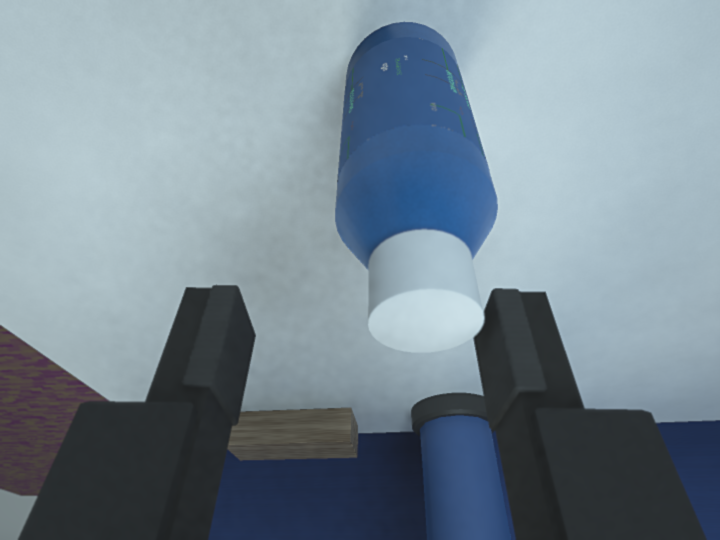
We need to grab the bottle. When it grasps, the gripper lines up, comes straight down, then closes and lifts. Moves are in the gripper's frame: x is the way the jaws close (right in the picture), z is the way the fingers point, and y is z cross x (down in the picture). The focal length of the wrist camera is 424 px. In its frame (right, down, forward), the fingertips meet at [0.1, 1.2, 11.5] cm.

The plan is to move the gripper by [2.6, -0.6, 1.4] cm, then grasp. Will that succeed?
Yes.

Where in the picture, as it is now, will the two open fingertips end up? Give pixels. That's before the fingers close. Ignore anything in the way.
[343, 259] and [568, 261]
